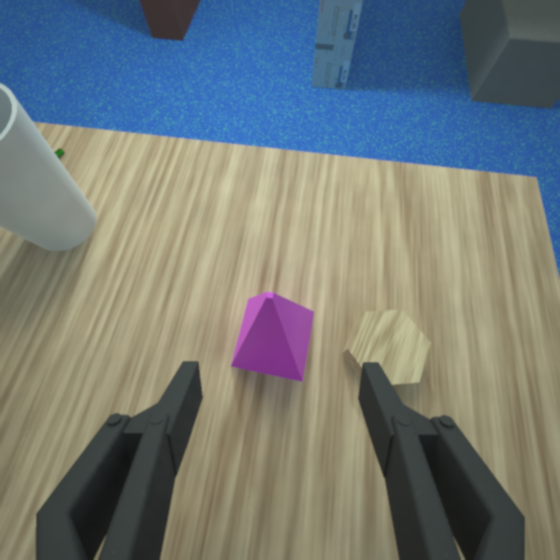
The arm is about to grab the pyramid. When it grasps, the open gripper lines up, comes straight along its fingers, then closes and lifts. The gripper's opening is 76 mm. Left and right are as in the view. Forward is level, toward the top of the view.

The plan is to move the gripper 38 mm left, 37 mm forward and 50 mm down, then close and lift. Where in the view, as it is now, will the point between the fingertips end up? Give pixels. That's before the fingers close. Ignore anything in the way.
[223, 329]

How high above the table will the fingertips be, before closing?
49 mm

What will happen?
A finger hits the pyramid on the way in.

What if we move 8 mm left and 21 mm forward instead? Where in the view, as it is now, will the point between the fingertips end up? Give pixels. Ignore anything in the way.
[263, 337]

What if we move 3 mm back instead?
[280, 387]

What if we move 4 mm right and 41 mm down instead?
[287, 386]

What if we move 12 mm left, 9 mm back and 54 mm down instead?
[261, 403]

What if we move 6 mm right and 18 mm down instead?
[292, 383]

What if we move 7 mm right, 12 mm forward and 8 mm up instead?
[295, 353]

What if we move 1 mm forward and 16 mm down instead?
[280, 380]
